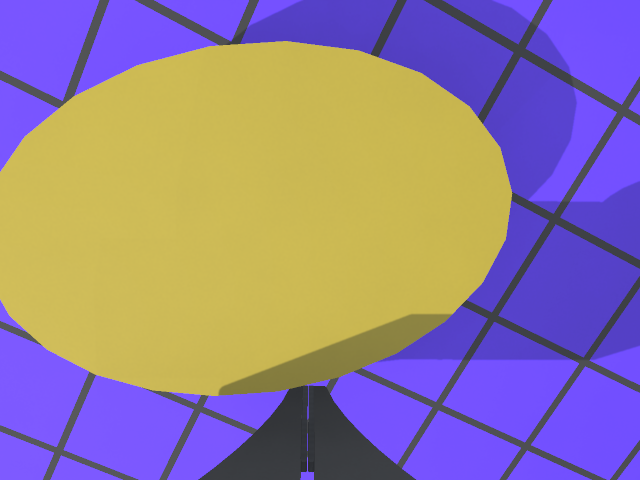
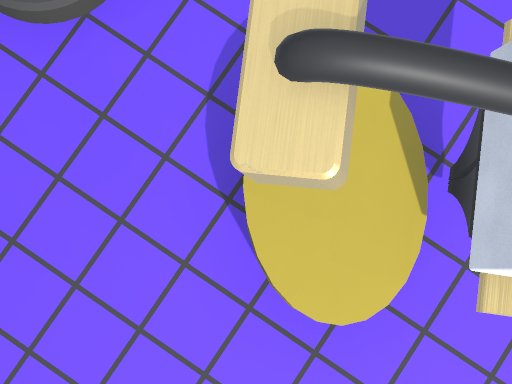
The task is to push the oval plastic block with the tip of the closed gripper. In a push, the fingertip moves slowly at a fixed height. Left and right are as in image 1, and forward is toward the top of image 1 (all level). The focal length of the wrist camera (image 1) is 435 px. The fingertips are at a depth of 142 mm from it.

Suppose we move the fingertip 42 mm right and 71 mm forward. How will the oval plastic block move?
It slides, and turns counterclockwise by about 35° (seen from above).

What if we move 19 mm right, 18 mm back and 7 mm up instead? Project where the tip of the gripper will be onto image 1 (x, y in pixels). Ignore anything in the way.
(368, 452)
